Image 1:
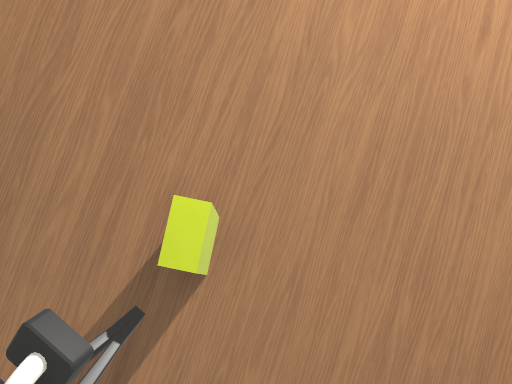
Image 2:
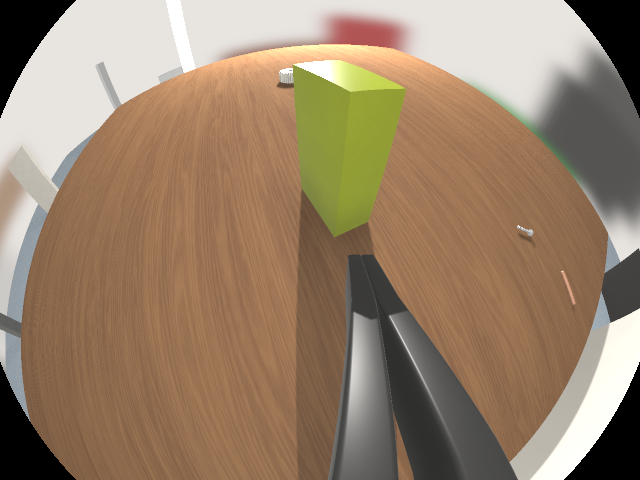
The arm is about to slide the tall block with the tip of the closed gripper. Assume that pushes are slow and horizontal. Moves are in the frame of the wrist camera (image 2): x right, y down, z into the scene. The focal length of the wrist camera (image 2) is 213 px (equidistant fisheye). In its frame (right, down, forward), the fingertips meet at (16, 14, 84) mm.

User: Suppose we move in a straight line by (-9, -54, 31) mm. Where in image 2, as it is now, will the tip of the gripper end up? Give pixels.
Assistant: (331, 168)

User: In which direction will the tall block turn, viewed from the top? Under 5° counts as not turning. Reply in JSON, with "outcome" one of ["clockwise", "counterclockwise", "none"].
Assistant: {"outcome": "clockwise"}
